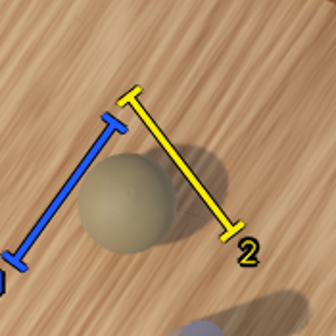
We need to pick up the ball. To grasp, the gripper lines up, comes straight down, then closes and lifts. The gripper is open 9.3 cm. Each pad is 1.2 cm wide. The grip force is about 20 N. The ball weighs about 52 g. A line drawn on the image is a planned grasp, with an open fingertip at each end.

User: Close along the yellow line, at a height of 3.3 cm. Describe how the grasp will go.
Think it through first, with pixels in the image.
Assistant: Open fingertips: (129, 96) and (232, 231)
Way in: clear.
Between the pads: nothing. They close 0.3 cm to the side of it.
Answer: The fingers miss it, and close on air.
